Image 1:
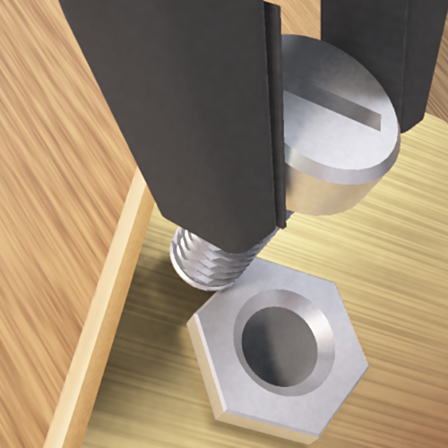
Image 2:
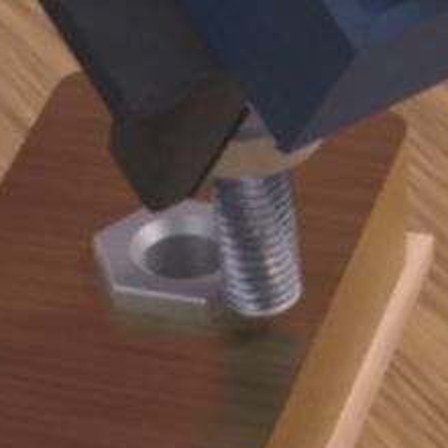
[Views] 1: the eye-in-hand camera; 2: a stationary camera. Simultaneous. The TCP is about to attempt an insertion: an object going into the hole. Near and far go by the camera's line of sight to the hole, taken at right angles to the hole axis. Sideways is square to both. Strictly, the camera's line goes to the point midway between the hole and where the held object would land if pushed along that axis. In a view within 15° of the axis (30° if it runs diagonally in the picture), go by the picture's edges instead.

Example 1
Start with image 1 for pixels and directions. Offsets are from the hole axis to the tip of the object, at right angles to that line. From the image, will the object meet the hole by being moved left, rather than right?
No

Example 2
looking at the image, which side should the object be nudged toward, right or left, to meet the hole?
right

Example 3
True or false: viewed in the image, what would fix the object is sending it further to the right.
True

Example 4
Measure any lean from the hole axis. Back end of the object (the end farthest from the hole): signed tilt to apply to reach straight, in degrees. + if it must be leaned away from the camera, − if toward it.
-5°

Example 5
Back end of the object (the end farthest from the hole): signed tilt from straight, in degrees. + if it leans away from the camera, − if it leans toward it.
5°

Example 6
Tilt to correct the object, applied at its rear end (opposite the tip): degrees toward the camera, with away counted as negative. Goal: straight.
5°

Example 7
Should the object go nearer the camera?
Yes
